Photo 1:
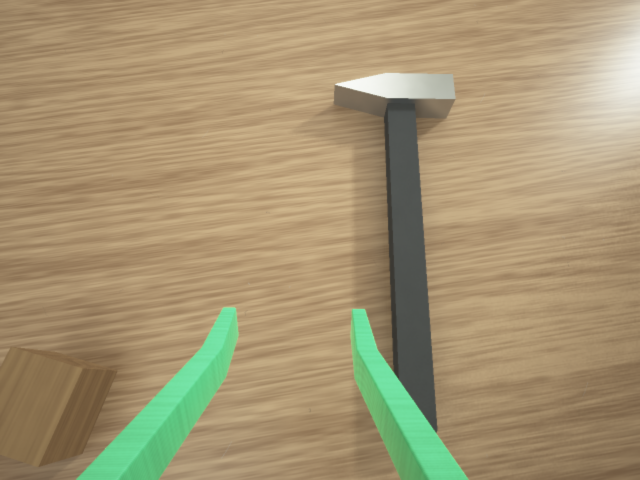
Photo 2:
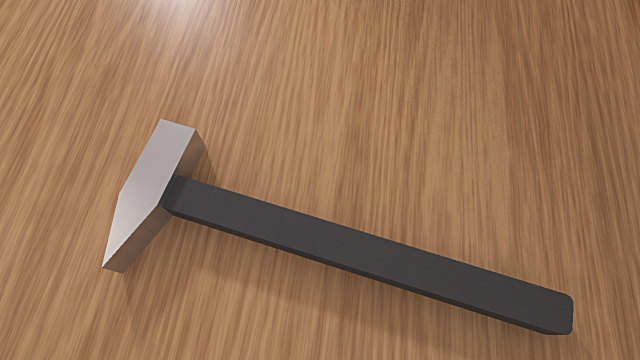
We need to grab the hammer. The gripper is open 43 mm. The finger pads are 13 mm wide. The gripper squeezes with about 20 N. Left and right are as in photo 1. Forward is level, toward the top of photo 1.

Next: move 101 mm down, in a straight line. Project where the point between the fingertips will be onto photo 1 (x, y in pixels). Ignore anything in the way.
(304, 345)

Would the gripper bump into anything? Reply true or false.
true

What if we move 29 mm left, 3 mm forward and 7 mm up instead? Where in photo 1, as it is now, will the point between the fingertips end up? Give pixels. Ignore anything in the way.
(212, 312)

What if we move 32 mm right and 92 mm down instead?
(356, 344)

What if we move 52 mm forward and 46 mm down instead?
(301, 235)

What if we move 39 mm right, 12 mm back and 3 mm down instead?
(397, 357)

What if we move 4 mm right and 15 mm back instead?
(304, 365)

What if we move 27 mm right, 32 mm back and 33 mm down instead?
(360, 408)

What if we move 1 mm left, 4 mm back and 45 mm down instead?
(297, 344)

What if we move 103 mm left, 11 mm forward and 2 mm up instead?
(25, 291)
